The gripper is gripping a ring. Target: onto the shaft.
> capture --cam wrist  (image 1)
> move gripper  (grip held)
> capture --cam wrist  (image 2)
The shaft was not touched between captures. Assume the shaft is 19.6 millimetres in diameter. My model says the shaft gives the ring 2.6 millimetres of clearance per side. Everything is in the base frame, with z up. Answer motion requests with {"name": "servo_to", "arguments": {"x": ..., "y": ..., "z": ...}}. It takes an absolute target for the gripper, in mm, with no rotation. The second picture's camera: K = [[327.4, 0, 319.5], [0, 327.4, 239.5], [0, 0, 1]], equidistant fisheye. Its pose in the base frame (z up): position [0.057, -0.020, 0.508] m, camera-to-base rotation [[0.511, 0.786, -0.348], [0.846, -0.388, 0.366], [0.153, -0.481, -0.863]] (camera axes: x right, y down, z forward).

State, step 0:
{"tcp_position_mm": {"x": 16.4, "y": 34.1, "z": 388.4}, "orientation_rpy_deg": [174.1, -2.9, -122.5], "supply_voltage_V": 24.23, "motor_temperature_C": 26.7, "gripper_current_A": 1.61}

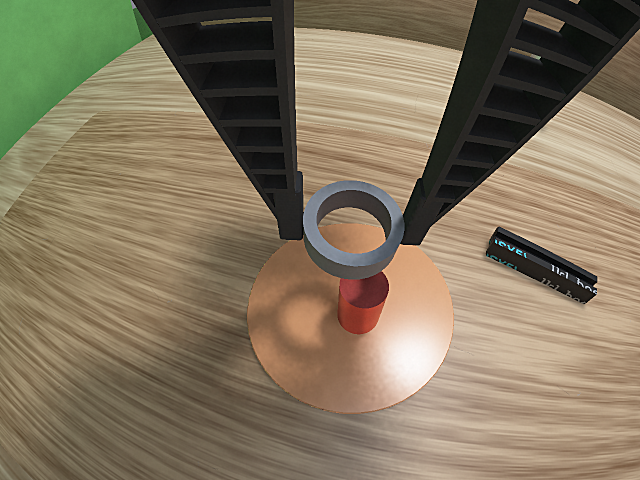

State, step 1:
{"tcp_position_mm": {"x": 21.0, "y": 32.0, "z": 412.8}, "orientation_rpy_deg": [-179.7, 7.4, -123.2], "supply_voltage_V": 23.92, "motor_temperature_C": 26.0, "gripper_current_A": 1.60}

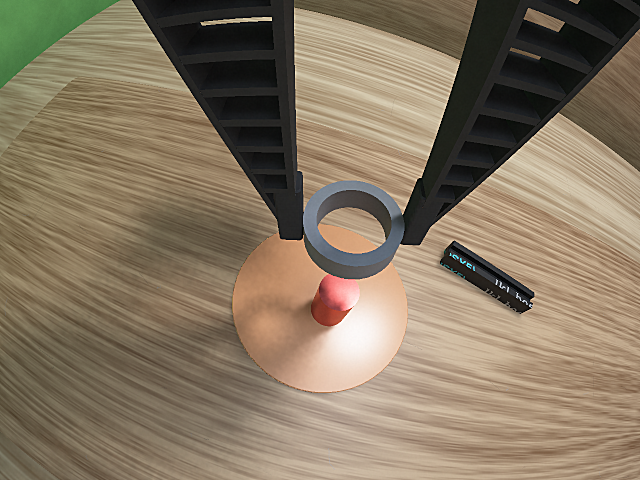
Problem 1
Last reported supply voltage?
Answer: 23.92 V
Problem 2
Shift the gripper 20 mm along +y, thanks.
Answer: {"name": "servo_to", "arguments": {"x": 21.0, "y": 52.0, "z": 412.8}}
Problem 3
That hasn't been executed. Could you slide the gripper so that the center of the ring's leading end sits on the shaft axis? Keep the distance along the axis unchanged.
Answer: {"name": "servo_to", "arguments": {"x": 27.0, "y": 34.3, "z": 412.8}}
